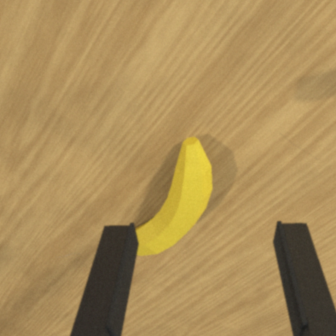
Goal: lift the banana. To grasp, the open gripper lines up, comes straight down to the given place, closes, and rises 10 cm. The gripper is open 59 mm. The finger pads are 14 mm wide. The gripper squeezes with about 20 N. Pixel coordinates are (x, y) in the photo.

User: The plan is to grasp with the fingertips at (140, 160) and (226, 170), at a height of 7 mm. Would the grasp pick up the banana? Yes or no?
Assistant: Yes
